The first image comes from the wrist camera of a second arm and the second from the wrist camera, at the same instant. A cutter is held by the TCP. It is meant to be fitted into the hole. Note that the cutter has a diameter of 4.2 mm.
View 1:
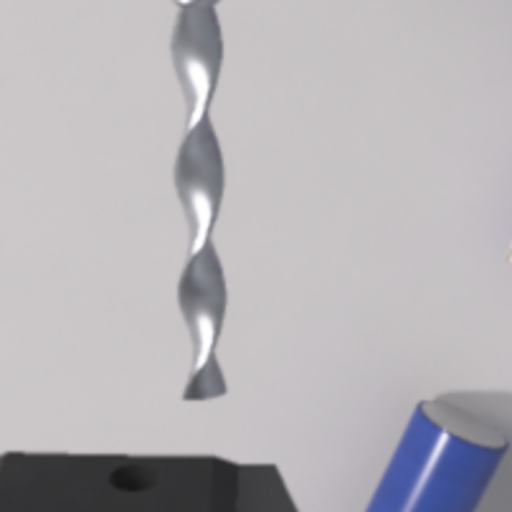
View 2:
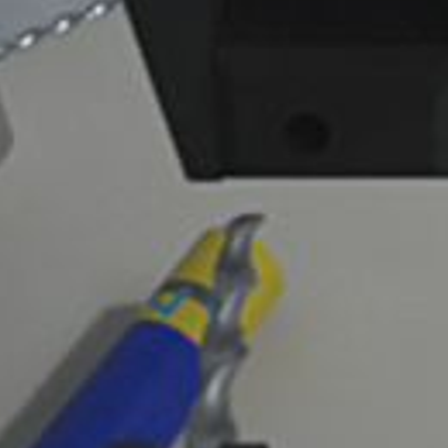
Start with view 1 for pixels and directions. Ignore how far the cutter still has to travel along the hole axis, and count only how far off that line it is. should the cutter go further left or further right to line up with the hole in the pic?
further left
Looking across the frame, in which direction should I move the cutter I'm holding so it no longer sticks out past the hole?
To the left.
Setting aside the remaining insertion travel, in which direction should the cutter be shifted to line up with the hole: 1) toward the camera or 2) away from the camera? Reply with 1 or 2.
1
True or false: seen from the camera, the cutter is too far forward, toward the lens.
False
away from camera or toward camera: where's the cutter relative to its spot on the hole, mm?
away from camera, 6 mm
